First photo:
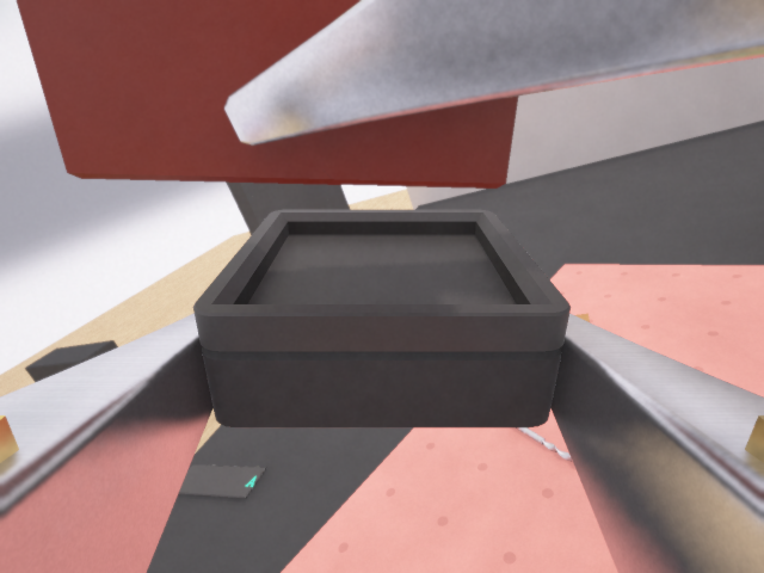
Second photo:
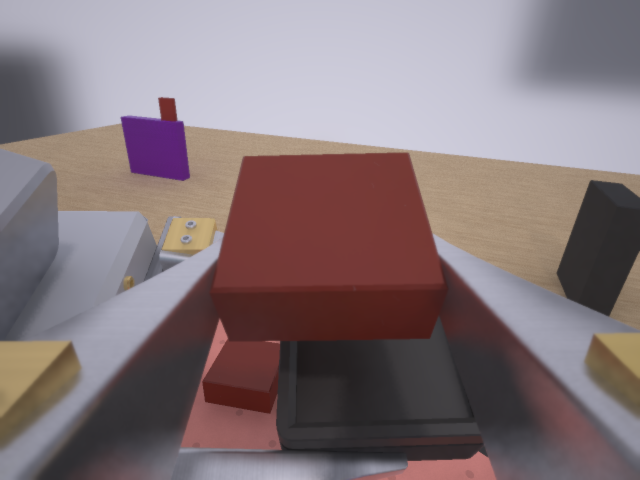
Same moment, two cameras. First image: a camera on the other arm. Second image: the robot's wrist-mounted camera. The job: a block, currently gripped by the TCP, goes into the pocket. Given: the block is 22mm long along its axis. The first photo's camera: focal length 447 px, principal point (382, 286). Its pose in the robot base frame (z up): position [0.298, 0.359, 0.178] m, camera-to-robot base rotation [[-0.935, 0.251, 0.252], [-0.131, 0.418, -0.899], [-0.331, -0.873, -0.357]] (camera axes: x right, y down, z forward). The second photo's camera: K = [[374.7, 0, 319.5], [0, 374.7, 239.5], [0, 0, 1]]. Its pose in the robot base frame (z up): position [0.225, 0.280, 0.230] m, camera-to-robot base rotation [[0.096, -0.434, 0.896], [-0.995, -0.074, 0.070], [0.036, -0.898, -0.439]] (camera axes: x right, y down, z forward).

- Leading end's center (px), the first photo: (319, 148)
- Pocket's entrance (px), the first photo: (382, 246)
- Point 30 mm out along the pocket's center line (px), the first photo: (382, 94)
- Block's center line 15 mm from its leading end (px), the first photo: (314, 42)
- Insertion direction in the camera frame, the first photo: [0.00, 0.91, 0.42]
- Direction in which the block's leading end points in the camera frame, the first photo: [-0.02, 0.89, 0.45]
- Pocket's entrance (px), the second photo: (376, 334)
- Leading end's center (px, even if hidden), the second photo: (327, 265)
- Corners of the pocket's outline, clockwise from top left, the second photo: (297, 274), (435, 271), (480, 414), (295, 420)
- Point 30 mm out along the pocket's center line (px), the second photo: (388, 274)
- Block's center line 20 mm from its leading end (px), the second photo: (326, 214)
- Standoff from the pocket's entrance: 22.4 mm
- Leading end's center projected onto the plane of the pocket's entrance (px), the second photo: (326, 308)
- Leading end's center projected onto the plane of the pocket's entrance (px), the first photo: (326, 274)

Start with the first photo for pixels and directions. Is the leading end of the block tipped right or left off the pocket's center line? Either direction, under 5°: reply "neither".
neither

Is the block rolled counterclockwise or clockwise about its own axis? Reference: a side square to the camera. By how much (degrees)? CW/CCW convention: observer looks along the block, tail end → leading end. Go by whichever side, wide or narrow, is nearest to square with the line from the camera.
Clockwise, 9.3°

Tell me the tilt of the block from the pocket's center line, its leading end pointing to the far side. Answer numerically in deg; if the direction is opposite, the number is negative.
1.7

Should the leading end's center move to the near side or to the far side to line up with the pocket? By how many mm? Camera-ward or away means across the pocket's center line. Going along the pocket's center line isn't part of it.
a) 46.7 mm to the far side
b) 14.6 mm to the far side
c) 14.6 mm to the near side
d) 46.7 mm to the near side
b

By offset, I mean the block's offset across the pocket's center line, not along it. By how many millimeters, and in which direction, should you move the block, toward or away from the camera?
14.6 mm away from the camera

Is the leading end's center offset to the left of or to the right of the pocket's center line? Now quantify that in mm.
Left, 11.1 mm

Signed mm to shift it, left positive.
-11.1 mm

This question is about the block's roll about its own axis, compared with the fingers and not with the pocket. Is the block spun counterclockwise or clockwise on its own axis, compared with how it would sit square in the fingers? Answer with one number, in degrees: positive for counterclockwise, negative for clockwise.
0.0

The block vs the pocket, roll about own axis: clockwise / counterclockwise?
Clockwise

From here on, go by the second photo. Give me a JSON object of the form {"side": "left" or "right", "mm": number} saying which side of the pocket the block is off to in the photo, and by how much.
{"side": "left", "mm": 16.9}

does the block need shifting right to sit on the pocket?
yes
